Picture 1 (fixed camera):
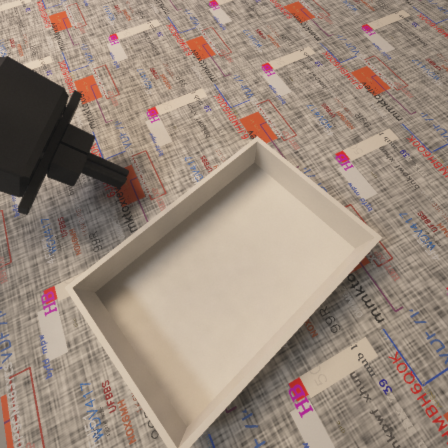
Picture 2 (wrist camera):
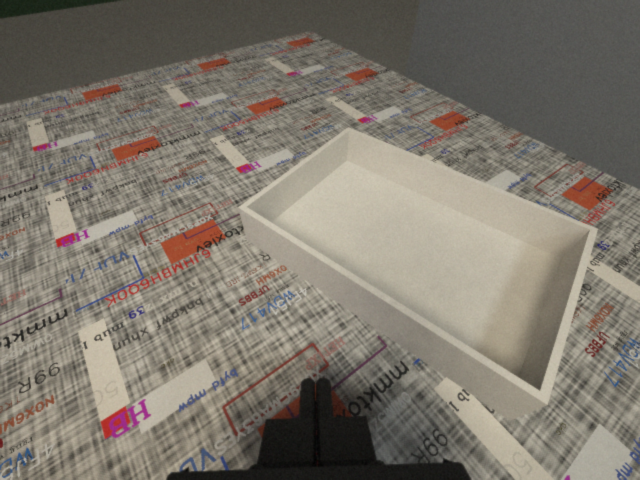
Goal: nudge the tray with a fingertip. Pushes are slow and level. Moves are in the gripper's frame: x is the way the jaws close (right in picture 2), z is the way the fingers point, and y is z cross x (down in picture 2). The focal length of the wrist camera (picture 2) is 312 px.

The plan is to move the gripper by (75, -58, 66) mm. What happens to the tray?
It slides, and turns counterclockwise by about 15° (seen from above).
